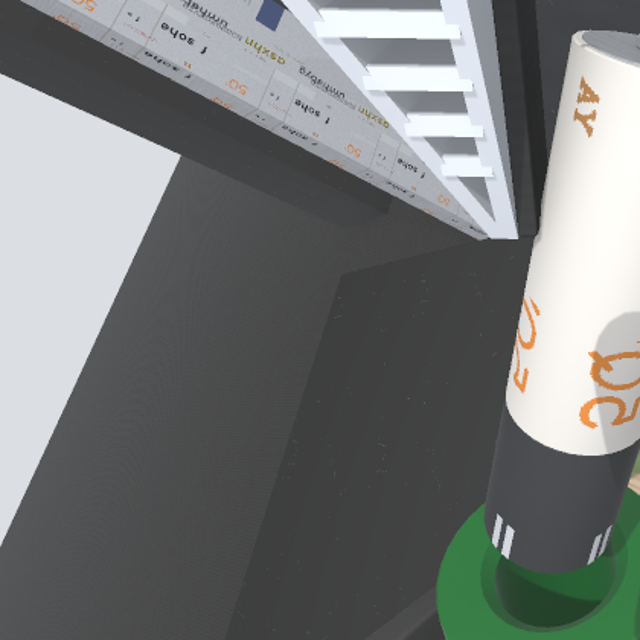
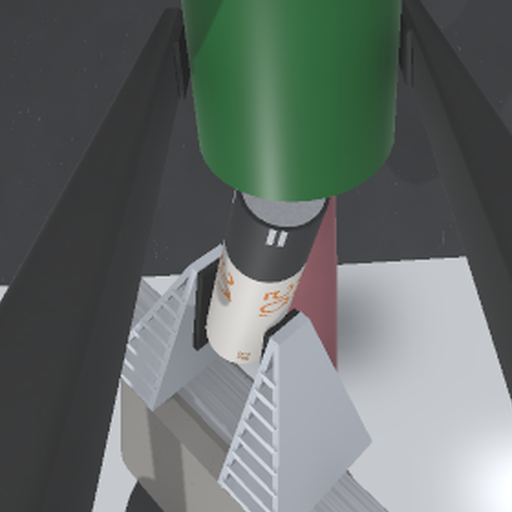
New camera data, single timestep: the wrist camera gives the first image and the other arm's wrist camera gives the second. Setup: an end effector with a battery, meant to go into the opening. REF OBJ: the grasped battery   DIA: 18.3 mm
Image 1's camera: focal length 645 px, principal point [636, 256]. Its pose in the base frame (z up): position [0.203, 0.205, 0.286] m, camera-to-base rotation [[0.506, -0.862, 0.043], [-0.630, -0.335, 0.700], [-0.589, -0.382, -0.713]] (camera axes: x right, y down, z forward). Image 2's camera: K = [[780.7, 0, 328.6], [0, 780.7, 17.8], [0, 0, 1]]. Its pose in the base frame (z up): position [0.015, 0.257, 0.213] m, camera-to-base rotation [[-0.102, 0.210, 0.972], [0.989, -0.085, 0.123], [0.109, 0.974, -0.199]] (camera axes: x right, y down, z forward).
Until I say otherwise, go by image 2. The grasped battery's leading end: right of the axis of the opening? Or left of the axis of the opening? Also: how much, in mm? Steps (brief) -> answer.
Leading end at [284, 187], opening at [297, 131]
Gap along the axis ≈ 13.2 mm
Pushed straight in, it lands at [281, 136]
Its miss has a component of 15.6 px left
Scale that way ≈ 5.43 px/mm
Offset = 15.6 / 5.43 = 2.9 mm
Answer: Left, 2.9 mm
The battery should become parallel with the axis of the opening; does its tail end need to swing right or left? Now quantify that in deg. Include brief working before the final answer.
Leading end at [284, 187]
50 mm back along its center line: [250, 300]
If it were straight, that would be at [292, 345]
The difference has a component of 40.9 px left
At about 4.31 px/mm, that's 40.9 / 4.31 = 9.5 mm
Its tail end leans asin(9.5 / 50) = 11° that way, so its leading end points right
Answer: Right, 11°
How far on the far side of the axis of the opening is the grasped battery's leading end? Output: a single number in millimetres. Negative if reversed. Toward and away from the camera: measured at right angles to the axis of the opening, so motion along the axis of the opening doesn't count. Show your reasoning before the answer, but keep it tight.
Image 2: leading end at [284, 187], opening at [297, 131]
Image 1: leading end at [549, 516], opening at [554, 559]
Let g be the gap along the axis, d the offset away from image 2's camera, and s the offset to the right in image 2
s ≈ -2.9 mm
In image 2 it looks 10.7 mm out along the axis: 0.75 g - 0.66 d - 0.01 s = 10.7
In image 1 it looks 5.6 mm out along the axis: 0.61 g + 0.38 d + 0.7 s = 5.6
Solving: g = 13.2 mm, d = -1.1 mm
Answer: -1.1
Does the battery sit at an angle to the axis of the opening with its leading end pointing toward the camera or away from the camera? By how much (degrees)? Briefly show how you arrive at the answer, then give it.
Leading end at [284, 187]
50 mm back along its center line: [250, 300]
If it were straight, that would be at [292, 345]
The difference has a component of 41.4 px away from the camera
At about 3.74 px/mm, that's 41.4 / 3.74 = 11.1 mm
Its tail end leans asin(11.1 / 50) = 13° that way, so its leading end points toward the camera
Answer: Toward, 13°
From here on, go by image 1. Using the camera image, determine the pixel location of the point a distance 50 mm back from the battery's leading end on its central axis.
[630, 196]
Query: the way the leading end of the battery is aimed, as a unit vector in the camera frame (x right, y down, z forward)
[-0.23, 0.86, 0.45]
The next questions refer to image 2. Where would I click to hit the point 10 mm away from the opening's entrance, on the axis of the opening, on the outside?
[298, 170]
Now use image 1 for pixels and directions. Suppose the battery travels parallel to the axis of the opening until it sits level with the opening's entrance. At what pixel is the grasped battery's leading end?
[560, 576]
